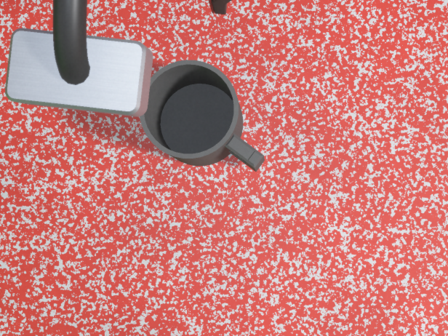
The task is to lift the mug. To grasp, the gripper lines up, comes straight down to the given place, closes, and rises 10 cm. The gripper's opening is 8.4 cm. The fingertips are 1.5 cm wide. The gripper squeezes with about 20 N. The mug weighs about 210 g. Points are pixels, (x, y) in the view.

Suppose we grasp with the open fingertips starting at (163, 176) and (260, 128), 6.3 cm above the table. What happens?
It's held firmly, and lifts cleanly.
